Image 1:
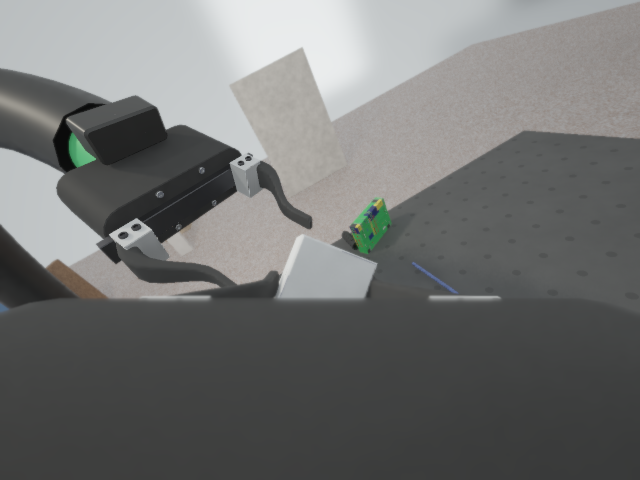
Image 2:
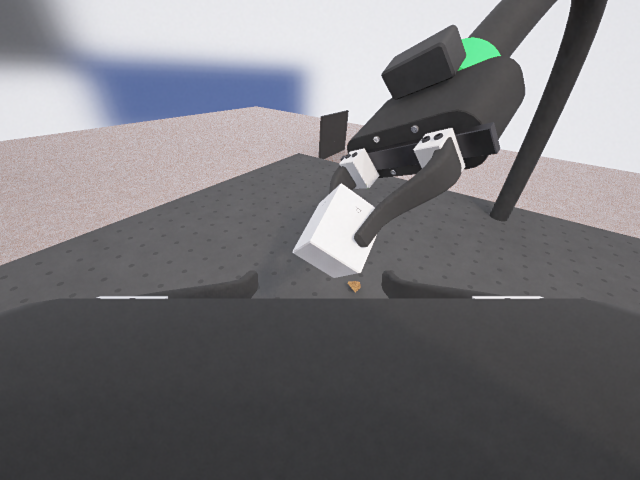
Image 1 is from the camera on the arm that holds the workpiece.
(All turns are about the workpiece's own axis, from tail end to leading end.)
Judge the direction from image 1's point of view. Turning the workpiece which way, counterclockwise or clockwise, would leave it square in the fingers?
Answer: counterclockwise
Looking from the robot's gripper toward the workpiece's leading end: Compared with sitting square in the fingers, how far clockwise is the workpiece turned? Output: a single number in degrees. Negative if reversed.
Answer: +21
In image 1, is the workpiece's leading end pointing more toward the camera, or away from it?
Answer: away
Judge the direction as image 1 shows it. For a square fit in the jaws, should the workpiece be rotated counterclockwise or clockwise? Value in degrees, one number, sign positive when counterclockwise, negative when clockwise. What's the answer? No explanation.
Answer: +21
